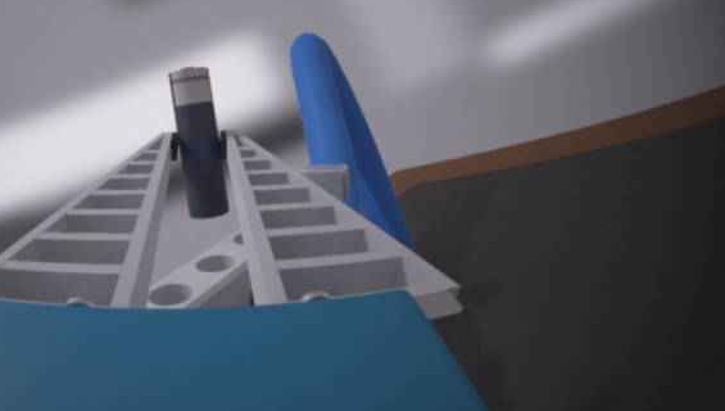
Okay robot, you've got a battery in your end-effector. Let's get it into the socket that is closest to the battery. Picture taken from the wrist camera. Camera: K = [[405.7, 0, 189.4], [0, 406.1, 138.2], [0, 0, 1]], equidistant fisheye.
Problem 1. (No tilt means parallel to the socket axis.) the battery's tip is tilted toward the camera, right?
yes

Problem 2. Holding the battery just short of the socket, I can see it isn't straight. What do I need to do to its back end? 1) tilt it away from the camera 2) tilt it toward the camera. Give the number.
2

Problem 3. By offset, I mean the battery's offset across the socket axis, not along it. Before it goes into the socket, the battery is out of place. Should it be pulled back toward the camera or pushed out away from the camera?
Pushed out

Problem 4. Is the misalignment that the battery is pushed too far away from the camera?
No
